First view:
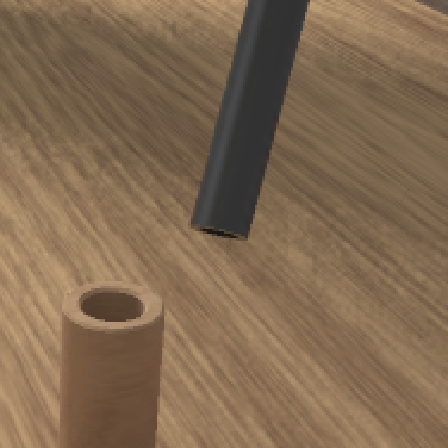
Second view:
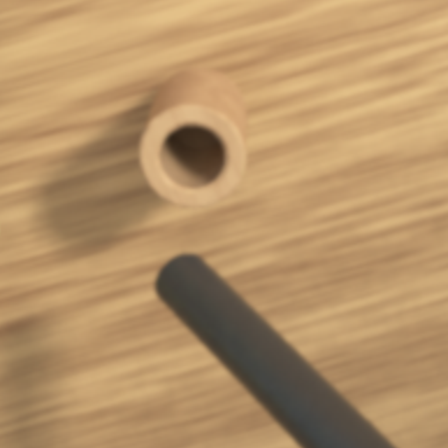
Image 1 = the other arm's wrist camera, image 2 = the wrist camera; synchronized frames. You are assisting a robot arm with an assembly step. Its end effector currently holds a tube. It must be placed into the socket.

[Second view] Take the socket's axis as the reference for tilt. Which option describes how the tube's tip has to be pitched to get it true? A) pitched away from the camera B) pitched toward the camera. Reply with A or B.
A
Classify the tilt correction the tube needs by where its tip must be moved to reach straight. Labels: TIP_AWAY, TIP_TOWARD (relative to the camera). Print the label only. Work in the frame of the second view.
TIP_AWAY
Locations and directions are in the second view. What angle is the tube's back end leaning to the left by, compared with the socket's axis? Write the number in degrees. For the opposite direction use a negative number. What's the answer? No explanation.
-33
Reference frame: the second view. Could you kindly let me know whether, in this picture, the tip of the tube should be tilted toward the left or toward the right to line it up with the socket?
The tip should be tilted toward the right.
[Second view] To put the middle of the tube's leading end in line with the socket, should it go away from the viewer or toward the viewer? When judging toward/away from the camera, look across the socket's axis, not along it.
toward
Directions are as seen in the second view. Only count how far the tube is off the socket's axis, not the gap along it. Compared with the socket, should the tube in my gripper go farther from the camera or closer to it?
It should go closer to the camera.
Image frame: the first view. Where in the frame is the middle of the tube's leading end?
(218, 233)
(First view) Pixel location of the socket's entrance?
(113, 303)
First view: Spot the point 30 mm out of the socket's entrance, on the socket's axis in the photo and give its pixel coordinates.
(122, 100)
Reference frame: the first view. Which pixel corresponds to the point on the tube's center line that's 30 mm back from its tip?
(274, 15)
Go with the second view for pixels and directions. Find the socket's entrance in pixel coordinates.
(192, 157)
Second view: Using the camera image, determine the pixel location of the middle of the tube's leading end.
(181, 278)
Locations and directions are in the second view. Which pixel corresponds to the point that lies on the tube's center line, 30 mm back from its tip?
(304, 403)
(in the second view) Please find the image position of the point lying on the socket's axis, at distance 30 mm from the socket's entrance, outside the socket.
(181, 220)
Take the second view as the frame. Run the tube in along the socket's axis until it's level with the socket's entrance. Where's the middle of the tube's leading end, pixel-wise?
(185, 251)
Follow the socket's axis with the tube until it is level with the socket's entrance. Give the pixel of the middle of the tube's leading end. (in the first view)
(210, 309)
